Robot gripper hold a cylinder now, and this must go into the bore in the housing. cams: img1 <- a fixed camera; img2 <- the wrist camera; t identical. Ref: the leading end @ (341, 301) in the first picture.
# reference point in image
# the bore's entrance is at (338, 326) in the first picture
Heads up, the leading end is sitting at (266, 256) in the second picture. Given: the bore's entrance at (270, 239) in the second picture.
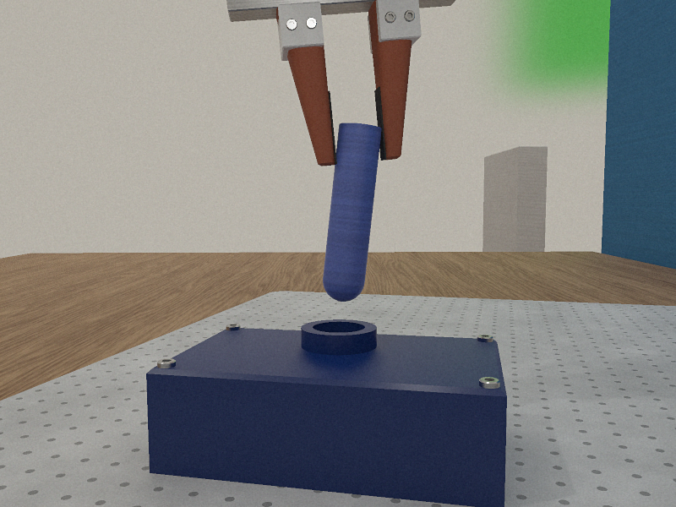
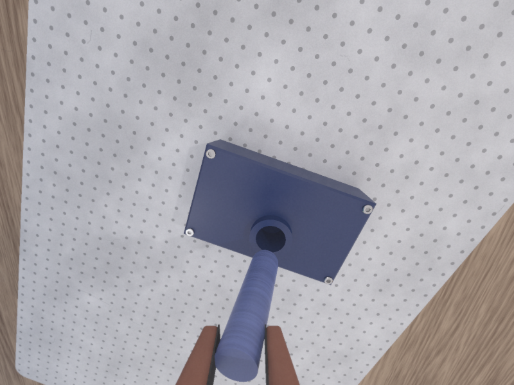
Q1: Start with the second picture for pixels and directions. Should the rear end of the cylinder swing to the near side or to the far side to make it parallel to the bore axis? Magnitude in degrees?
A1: Near side, 1°
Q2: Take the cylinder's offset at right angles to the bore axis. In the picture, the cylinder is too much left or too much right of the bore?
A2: Too much left
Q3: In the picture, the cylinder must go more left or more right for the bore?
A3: More right
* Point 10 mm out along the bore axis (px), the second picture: (270, 246)
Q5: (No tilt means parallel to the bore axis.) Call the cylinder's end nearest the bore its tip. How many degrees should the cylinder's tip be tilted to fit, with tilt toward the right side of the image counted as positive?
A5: -6°
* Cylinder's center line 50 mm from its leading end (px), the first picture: (353, 188)
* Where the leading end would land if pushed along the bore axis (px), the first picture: (341, 322)
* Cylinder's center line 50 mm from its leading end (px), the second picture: (250, 311)
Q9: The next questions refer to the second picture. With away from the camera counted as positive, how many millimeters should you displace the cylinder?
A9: -8.4 mm
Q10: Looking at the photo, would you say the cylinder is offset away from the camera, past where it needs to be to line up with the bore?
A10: Yes
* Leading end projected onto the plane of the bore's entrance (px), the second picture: (267, 248)
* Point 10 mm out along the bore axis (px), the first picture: (338, 304)
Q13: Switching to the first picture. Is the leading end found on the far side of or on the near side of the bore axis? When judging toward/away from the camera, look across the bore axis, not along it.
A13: Far side
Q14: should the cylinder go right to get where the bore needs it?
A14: no
